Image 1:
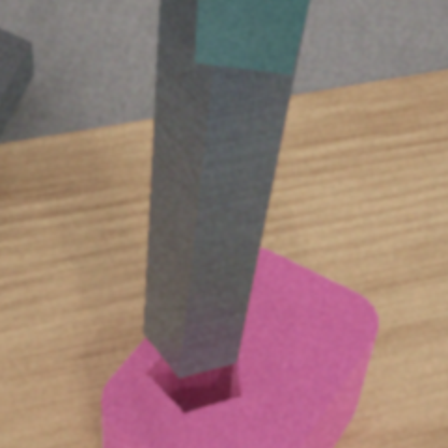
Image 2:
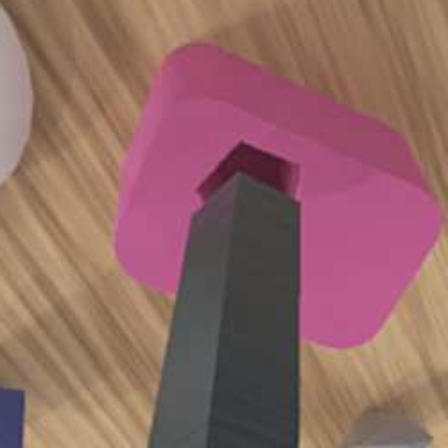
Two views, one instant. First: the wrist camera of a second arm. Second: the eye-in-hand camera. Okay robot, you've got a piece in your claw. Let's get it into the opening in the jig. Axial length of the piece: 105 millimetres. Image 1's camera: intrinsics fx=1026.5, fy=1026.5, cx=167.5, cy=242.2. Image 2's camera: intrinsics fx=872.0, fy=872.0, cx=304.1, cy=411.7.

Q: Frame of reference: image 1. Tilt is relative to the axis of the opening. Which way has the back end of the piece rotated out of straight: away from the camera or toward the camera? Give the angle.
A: Toward the camera, 7°
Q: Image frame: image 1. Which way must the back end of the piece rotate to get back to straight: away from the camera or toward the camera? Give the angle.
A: Away from the camera, 7°
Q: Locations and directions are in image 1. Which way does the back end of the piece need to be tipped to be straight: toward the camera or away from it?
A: The back end needs to be tipped away from the camera.
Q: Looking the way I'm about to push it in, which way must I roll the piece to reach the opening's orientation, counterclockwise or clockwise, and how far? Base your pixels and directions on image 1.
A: Counterclockwise, 2°.
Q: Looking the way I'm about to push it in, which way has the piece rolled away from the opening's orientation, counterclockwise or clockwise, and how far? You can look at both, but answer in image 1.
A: Clockwise, 2°.
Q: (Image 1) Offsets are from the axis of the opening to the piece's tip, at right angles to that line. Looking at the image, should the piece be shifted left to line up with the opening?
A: No
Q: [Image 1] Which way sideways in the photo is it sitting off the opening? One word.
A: left
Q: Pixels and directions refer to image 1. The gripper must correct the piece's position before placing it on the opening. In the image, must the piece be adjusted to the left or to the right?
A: To the right
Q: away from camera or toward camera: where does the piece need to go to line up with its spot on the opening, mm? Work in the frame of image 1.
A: away from camera, 1.6 mm
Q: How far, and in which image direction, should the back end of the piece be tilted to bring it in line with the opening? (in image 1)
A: 2° to the left
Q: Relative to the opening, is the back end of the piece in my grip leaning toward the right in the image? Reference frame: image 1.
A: Yes
